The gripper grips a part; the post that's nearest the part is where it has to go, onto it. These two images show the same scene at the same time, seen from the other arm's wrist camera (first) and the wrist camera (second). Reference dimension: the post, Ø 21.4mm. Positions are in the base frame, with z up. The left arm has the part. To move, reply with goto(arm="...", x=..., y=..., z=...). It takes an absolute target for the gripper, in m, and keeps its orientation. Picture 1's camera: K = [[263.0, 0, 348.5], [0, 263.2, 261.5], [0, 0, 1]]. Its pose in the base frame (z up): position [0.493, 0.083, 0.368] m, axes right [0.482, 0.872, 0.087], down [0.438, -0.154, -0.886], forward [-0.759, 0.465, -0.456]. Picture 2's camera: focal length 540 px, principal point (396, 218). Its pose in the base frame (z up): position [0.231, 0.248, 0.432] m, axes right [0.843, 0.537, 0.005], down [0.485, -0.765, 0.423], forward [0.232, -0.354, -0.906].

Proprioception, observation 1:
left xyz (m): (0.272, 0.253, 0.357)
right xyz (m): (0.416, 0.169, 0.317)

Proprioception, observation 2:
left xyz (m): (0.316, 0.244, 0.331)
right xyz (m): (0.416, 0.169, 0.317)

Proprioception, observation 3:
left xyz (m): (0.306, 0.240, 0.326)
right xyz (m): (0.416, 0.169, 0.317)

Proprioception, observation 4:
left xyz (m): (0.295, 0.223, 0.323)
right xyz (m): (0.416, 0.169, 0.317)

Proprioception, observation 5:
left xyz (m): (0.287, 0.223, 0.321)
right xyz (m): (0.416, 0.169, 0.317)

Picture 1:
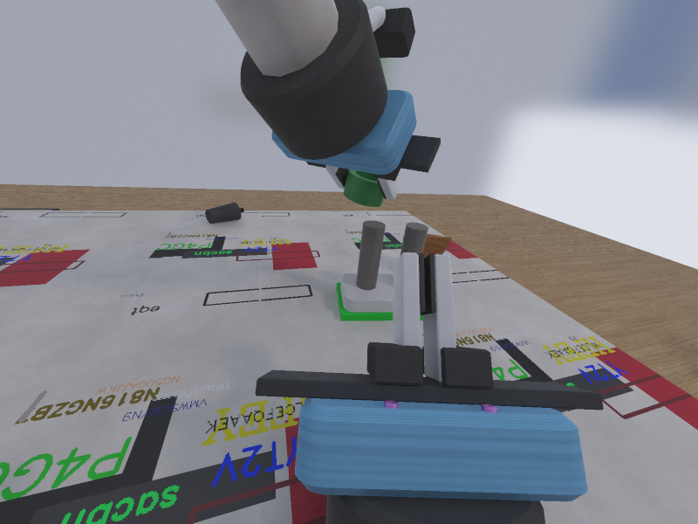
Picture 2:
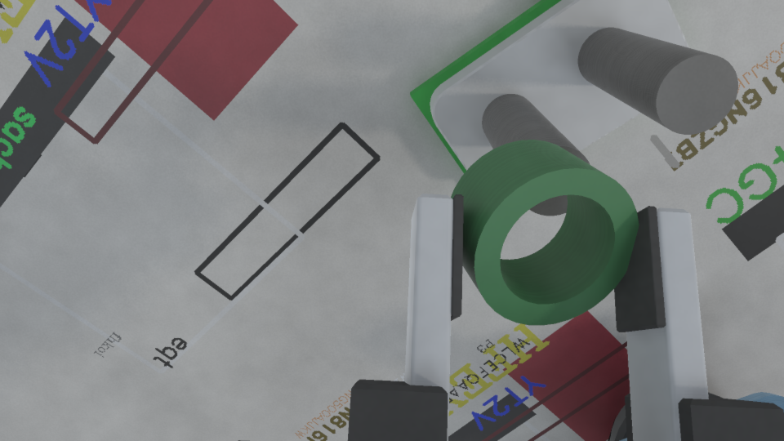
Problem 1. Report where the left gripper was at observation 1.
(0.272, 0.253, 0.357)

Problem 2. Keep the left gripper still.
goto(arm="left", x=0.287, y=0.223, z=0.321)

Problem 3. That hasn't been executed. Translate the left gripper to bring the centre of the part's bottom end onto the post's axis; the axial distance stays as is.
goto(arm="left", x=0.300, y=0.231, z=0.321)
